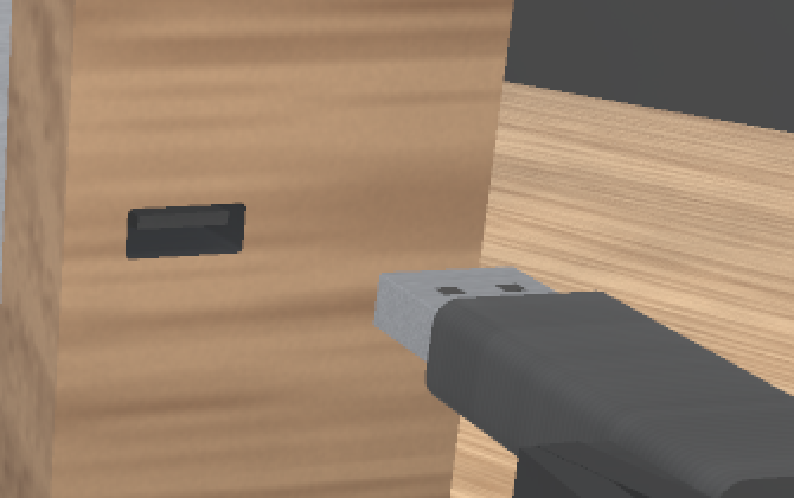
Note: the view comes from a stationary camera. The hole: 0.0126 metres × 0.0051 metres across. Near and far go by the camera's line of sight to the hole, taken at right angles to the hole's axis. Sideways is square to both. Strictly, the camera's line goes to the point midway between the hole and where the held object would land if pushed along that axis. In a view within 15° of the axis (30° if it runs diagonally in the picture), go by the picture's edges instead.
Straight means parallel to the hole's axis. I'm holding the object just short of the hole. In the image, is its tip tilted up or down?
Up
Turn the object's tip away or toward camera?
toward
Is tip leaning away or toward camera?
away
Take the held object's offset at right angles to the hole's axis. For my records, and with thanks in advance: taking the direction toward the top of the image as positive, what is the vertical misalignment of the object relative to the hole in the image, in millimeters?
+5.9 mm
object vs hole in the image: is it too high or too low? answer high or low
high
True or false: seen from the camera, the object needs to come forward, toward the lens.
True
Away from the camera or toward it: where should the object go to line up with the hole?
Toward it
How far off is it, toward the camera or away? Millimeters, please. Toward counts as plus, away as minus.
-2.6 mm
